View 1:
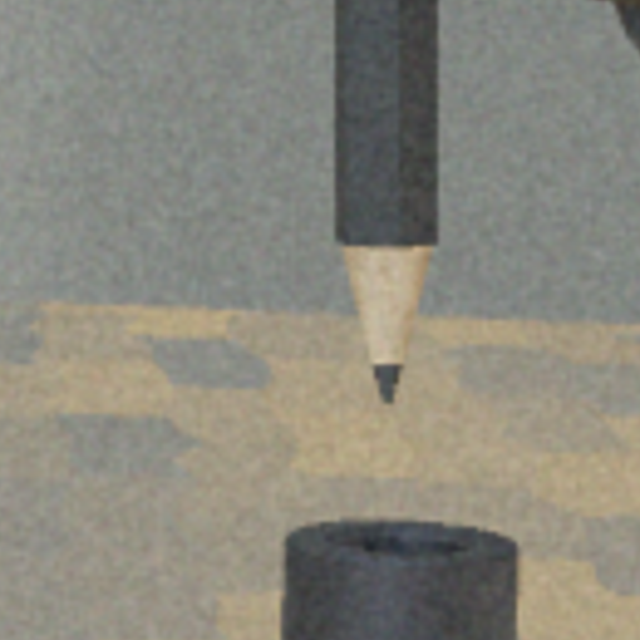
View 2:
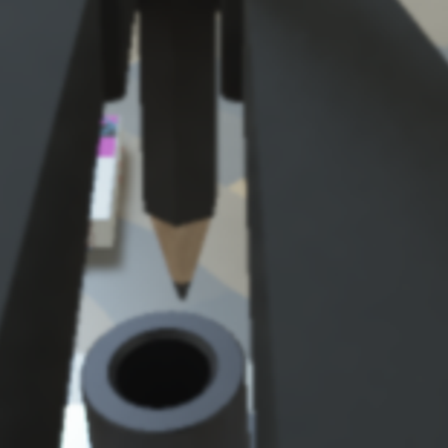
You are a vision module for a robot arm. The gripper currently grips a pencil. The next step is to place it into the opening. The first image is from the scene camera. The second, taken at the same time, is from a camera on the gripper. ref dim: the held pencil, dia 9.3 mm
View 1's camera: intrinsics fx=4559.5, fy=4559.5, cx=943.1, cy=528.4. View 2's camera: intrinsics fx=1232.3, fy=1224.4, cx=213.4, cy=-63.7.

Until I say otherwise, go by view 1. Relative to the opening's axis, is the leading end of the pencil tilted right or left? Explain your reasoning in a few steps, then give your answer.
Leading end at (387,402)
30 mm back along its center line: (386,61)
If it were straight, that would be at (402,62)
The difference has a component of 16.2 px left
At about 11.57 px/mm, that's 16.2 / 11.57 = 1.4 mm
Its back end leans asin(1.4 / 30) = 3° that way, so its leading end points right
So: right

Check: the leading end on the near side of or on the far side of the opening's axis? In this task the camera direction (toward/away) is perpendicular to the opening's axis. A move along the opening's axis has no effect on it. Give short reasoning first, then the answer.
View 1: leading end at (387,402), opening at (403,539)
View 2: leading end at (182,298), opening at (162,367)
Let g be the gap along the axis, d the offset away from view 1's camera, and s the offset to the right in view 1
s ≈ -1.9 mm
In view 1 it looks 12.0 mm out along the axis: 0.98 g + 0.18 d = 12.0
In view 2 it looks 7.4 mm out along the axis: 0.72 g - 0.58 d - 0.38 s = 7.4
Solving: g = 11.7 mm, d = 3.0 mm
So: far side

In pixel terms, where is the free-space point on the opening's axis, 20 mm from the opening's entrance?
(413,314)

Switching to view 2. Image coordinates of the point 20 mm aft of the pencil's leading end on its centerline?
(180,158)

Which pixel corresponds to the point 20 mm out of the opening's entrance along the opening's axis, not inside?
(149,238)

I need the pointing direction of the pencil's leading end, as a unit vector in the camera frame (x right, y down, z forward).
[0.00, 0.91, 0.42]

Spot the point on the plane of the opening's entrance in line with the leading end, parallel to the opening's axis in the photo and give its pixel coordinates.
(188,371)

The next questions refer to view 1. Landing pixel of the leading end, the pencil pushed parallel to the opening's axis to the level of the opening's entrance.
(381,532)

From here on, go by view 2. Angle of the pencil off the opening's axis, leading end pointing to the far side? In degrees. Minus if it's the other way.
0
